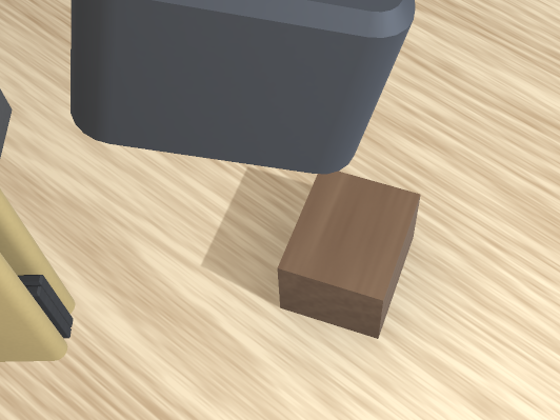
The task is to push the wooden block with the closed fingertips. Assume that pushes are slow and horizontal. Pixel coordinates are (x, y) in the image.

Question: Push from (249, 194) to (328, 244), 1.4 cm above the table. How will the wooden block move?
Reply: It slides along with almost no turn.
